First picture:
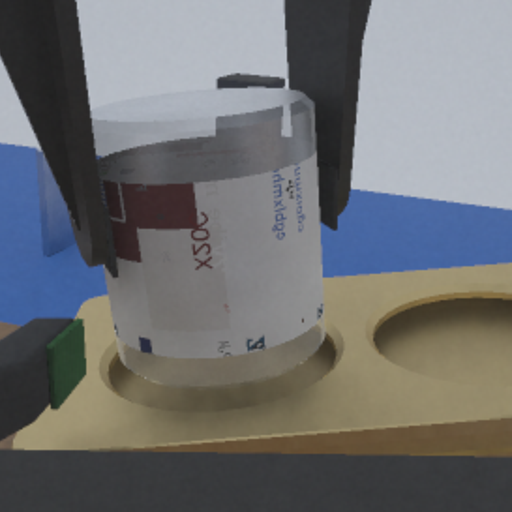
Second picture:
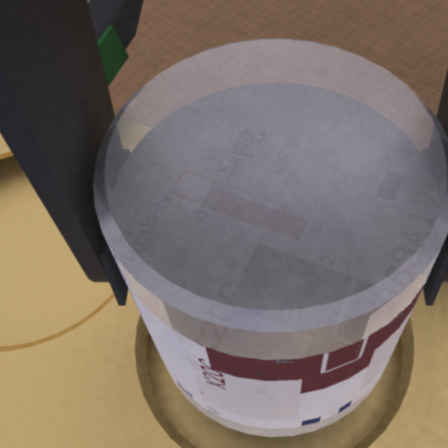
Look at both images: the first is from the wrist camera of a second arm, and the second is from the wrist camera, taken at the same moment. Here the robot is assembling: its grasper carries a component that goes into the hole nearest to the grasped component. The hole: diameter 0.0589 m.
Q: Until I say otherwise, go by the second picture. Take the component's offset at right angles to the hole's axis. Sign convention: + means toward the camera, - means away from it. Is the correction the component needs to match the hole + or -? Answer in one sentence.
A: The correction is +.
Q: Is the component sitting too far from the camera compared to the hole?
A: Yes
